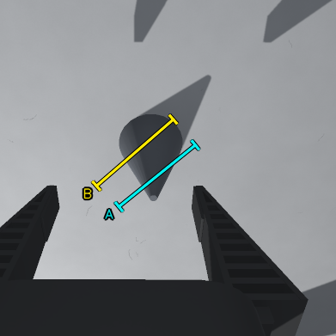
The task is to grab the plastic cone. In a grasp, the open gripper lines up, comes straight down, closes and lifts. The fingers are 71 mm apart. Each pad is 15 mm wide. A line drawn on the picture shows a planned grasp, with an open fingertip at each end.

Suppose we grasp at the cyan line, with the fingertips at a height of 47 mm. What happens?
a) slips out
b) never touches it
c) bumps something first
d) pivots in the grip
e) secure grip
e
